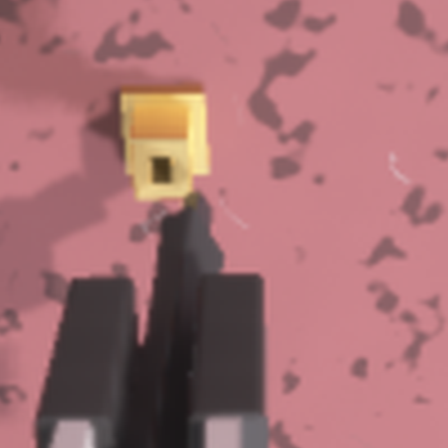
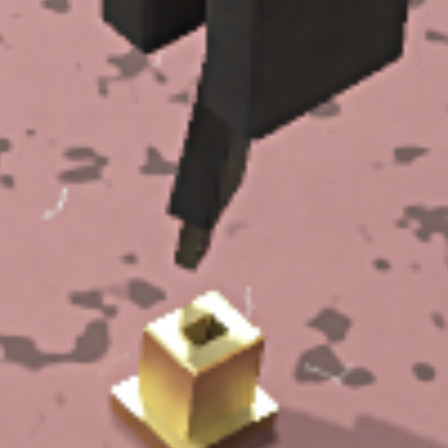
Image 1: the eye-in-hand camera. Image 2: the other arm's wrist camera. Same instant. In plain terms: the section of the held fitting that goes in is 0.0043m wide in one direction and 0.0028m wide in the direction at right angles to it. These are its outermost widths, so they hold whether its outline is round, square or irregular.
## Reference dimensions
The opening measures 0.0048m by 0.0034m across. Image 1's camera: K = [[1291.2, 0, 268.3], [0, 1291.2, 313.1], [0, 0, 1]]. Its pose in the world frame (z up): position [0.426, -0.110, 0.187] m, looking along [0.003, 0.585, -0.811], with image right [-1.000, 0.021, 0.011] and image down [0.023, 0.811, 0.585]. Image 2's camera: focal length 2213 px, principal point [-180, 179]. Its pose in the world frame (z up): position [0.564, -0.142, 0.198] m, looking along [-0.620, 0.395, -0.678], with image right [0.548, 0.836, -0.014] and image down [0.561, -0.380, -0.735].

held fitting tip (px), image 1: [199, 199]
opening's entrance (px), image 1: [160, 170]
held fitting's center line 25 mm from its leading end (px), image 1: [183, 299]
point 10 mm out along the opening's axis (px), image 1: [156, 204]
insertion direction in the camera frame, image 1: [-0.01, -0.59, 0.81]
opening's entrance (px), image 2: [204, 330]
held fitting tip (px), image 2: [190, 260]
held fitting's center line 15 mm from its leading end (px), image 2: [211, 165]
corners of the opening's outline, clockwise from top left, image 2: [178, 329], [211, 312], [231, 330], [198, 347]
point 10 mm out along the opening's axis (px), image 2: [214, 267]
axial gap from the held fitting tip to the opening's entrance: 5.0 mm
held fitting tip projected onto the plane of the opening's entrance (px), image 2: [186, 291]
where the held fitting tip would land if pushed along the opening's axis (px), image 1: [200, 182]

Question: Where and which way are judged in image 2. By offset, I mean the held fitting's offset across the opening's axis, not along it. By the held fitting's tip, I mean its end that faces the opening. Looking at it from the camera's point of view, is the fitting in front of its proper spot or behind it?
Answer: behind

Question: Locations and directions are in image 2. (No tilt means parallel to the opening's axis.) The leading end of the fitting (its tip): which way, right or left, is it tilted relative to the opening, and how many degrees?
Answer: Left, 3°

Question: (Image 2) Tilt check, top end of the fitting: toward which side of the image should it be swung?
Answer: Left

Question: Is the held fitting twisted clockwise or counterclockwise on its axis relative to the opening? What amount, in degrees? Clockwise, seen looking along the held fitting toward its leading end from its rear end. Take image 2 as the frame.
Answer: Unclear from this view: probably between 14 degrees counterclockwise and 53 degrees counterclockwise. A closer look or another angle would help.

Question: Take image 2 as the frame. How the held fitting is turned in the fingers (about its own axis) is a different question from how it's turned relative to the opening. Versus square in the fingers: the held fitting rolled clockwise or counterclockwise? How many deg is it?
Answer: Hard to tell from this view: probably between 2 degrees clockwise and 37 degrees counterclockwise. A closer look or another angle would help.

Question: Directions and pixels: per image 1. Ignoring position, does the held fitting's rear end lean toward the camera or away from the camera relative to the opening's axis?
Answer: away

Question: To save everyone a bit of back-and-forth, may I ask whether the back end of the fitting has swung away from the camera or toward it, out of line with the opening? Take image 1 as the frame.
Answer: Away
